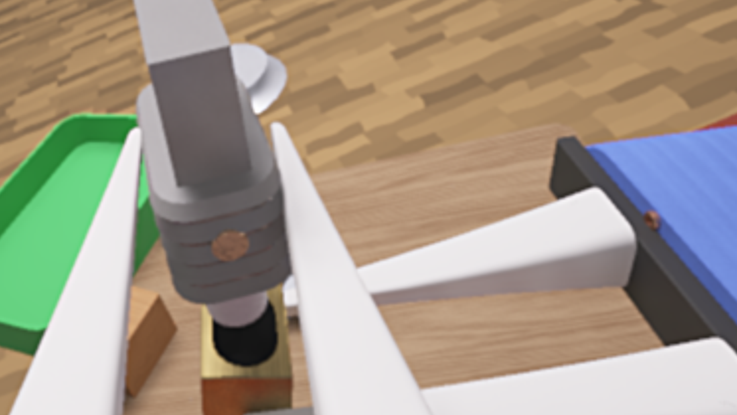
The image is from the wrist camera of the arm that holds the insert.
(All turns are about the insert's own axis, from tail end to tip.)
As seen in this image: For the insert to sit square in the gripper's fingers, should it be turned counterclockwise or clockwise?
Clockwise
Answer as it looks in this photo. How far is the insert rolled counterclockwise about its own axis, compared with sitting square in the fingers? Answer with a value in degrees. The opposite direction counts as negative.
9
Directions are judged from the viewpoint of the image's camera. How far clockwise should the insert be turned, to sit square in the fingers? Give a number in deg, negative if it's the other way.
9
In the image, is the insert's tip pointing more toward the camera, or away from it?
Away
